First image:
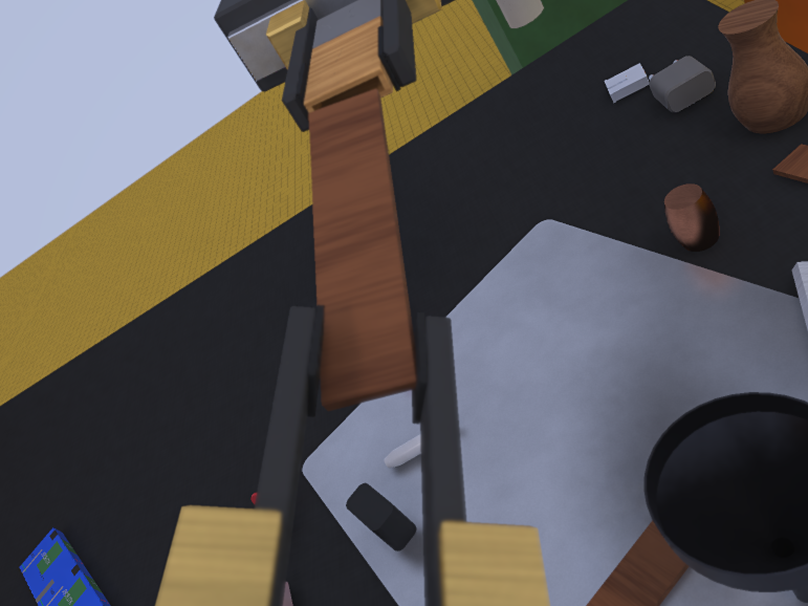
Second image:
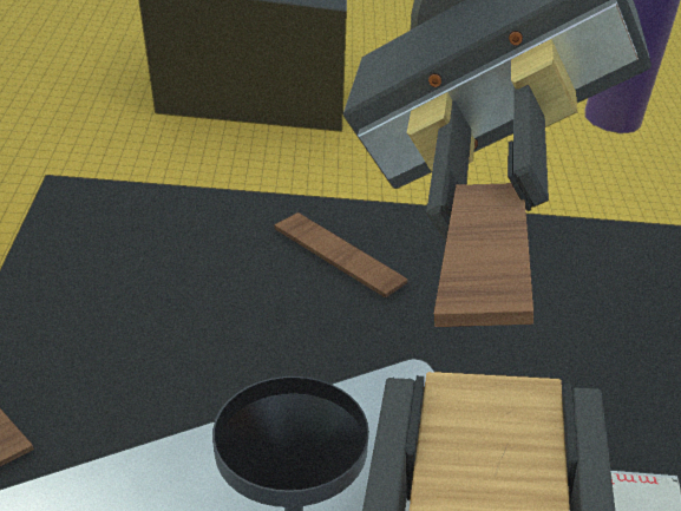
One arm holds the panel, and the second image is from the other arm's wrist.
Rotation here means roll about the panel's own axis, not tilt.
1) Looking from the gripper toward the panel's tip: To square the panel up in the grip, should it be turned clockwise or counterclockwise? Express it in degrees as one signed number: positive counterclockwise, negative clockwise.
-24
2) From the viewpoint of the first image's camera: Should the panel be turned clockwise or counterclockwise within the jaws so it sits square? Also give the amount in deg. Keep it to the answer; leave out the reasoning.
24 deg clockwise
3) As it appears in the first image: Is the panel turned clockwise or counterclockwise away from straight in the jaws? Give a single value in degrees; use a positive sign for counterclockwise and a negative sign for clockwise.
24
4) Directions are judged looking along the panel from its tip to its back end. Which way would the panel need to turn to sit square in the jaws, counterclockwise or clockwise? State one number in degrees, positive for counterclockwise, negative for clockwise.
24
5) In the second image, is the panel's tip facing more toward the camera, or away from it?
toward
